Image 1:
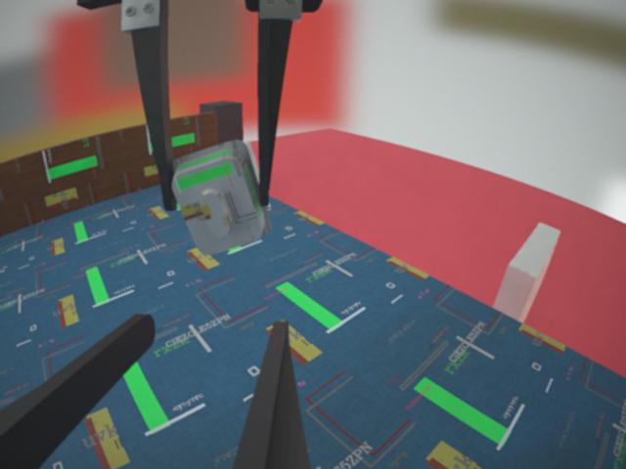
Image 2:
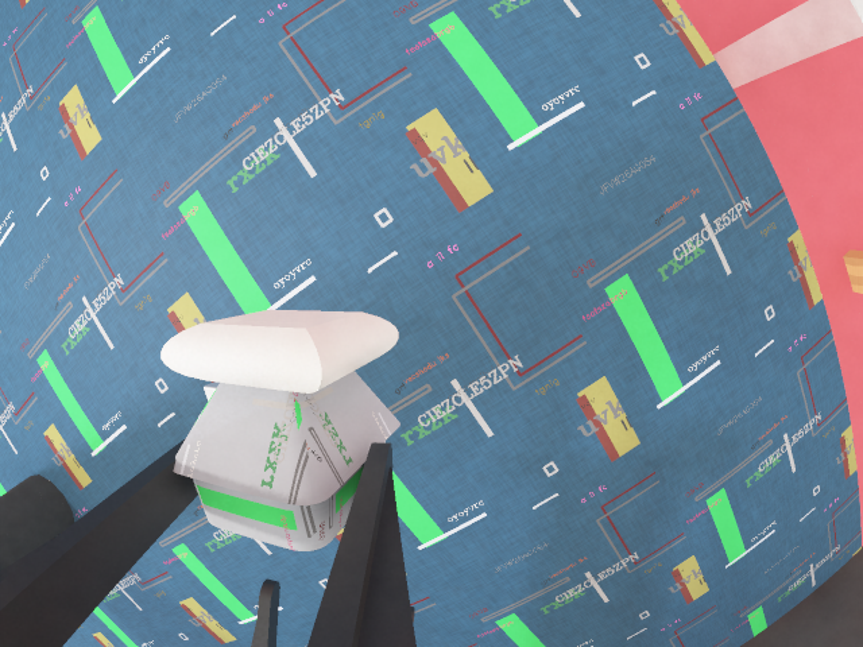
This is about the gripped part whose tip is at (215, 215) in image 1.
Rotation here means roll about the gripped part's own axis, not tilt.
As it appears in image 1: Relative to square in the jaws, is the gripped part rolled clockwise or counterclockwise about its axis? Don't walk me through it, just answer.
counterclockwise
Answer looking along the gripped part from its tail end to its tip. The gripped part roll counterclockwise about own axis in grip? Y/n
no
